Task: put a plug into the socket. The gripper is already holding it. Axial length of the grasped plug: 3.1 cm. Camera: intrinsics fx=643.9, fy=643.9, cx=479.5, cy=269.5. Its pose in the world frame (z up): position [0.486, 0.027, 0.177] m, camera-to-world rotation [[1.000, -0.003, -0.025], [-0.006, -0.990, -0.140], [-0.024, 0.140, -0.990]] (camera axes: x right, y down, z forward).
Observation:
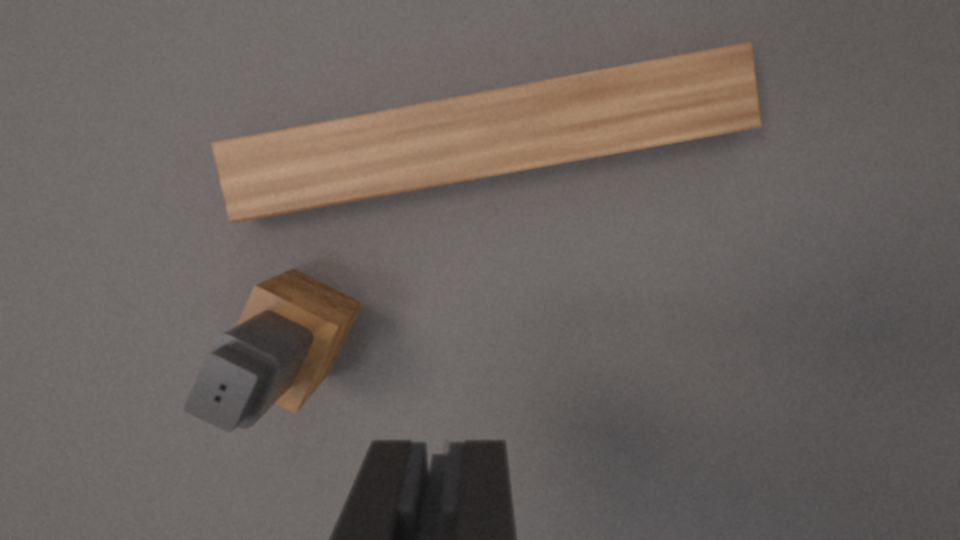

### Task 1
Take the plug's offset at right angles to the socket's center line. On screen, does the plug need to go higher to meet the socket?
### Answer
Yes
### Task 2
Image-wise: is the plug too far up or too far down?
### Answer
Too far down
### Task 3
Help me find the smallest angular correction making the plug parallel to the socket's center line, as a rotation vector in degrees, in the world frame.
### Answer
[-13, 1, 0]
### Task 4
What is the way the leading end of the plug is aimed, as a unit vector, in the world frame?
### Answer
[0.01, 0.22, -0.98]
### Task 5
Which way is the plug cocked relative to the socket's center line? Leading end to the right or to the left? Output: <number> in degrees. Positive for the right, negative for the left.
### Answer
+1
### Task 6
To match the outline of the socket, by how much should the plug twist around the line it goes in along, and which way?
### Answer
Clockwise, 28°.
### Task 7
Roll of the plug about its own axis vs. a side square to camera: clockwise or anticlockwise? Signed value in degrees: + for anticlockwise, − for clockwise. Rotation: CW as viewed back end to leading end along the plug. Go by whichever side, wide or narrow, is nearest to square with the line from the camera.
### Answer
+9
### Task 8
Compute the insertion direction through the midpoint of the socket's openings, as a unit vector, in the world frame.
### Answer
[0.00, 0.00, -1.00]
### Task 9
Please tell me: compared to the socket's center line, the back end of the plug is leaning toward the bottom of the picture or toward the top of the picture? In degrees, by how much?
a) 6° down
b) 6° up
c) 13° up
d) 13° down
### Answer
d
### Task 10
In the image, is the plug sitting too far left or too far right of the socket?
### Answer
Right
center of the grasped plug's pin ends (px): (447, 446)
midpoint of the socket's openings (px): (220, 393)
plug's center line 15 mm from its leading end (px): (438, 506)
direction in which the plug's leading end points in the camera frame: [0.04, -0.35, 0.93]
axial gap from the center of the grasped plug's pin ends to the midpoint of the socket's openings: 10.2 mm
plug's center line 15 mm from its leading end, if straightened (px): (439, 487)
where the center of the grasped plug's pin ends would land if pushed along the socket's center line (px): (451, 424)
